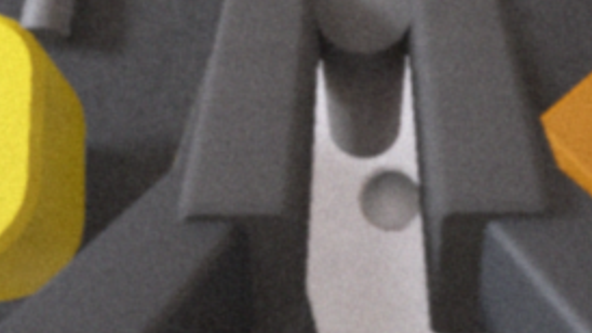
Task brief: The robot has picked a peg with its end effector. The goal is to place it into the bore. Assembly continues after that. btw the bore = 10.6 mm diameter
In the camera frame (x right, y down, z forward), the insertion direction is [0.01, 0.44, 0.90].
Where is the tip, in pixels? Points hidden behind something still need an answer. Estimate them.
(364, 123)

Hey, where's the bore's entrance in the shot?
(392, 197)

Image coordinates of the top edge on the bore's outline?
(391, 168)

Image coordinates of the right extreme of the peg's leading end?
(401, 123)

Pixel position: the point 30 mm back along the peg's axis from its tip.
(363, 21)

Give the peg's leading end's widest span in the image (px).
73 px

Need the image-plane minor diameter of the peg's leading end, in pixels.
69 px

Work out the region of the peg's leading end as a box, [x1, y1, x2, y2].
[328, 89, 401, 158]

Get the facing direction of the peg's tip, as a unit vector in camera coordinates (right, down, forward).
[0.01, 0.44, 0.90]

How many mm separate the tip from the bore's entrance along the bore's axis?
Unclear from nearly end-on: roughly 43 to 62 mm. A look from the side would settle it.

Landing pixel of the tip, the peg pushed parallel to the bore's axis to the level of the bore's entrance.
(365, 224)

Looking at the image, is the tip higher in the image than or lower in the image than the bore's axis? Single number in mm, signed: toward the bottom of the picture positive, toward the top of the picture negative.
4.8

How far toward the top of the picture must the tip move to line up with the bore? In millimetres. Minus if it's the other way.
4.8

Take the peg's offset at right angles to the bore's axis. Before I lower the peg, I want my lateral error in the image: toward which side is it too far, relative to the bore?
The left.

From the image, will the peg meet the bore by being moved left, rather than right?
No

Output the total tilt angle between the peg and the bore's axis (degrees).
0.0°
